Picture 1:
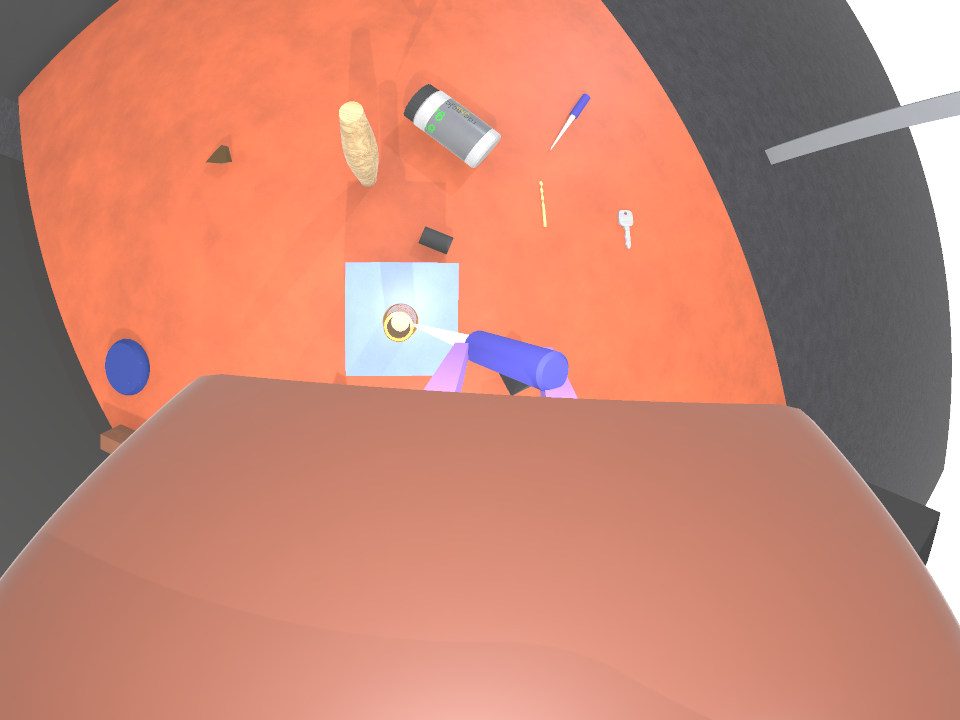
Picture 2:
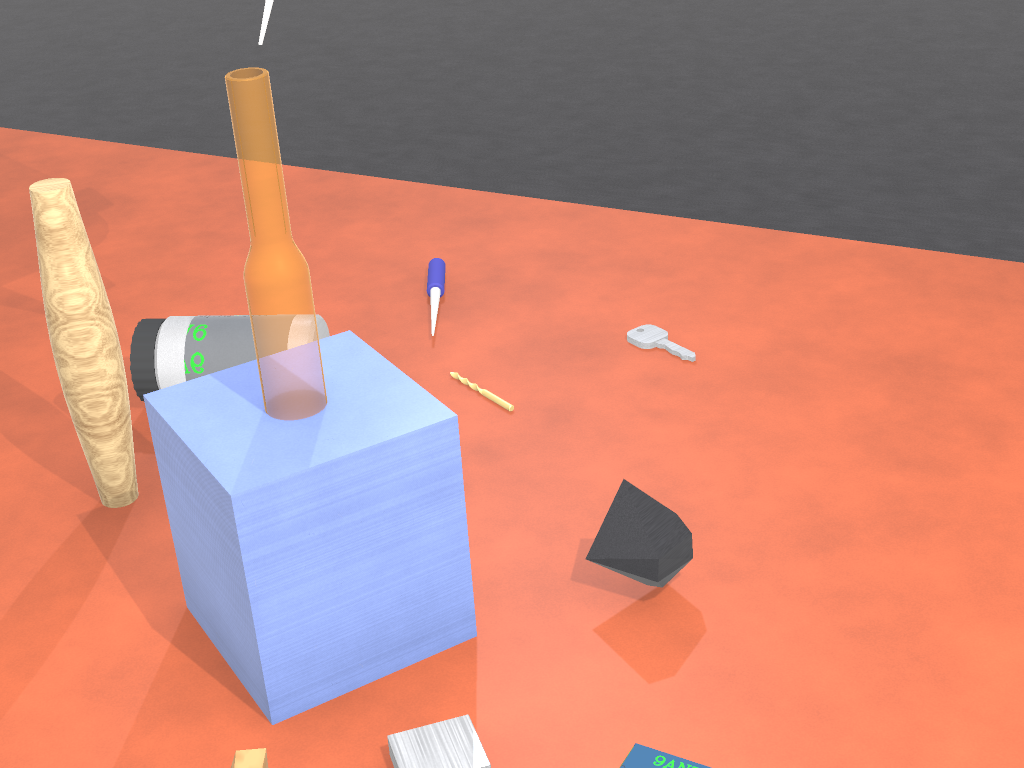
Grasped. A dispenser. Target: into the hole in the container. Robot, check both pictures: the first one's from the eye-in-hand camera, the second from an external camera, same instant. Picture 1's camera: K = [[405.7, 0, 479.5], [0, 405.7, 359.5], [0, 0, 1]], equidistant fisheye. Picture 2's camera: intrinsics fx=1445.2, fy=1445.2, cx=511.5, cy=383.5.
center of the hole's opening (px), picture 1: [398, 326]
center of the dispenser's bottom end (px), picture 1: [413, 324]
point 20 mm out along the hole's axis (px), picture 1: [398, 328]
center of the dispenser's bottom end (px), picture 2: [260, 44]
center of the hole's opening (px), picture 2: [246, 73]
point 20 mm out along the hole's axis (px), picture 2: [237, 10]
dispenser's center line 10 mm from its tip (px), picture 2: [266, 13]
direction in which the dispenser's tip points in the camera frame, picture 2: [-0.27, 0.89, 0.36]
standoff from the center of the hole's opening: 7.8 mm
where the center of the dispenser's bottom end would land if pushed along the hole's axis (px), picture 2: [263, 68]
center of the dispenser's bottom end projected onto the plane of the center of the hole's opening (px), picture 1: [413, 324]
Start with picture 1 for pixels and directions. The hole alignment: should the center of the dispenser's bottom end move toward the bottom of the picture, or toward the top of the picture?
down
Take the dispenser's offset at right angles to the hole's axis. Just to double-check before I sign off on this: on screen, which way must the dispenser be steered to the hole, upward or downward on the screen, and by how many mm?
Downward, 1.0 mm
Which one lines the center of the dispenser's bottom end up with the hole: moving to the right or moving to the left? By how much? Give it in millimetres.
left, 6.4 mm
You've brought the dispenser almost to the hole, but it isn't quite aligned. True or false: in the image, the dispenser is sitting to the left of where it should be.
False
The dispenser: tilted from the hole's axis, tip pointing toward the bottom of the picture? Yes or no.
no
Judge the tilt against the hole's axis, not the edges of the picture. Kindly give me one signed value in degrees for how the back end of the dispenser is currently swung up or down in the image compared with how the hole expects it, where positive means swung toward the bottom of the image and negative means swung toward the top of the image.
+4.9°
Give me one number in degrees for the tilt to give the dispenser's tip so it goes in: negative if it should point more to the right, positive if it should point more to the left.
-19.4°
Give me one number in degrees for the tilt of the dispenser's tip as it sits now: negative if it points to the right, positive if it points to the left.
+19.4°
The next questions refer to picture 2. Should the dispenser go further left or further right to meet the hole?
left
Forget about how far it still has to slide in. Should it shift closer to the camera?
Yes
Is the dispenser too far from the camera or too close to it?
Too far from the camera, by 3.3 mm.
